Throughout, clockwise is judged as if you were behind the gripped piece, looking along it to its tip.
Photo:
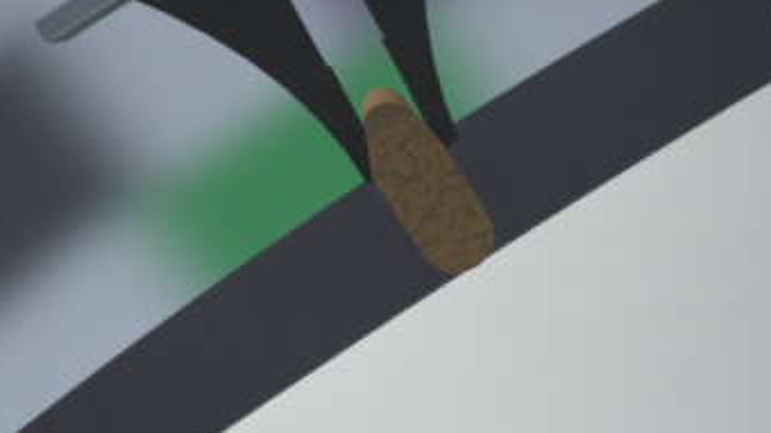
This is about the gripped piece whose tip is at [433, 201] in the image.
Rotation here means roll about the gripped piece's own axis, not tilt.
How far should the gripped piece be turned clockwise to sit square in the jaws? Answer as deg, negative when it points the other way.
-6
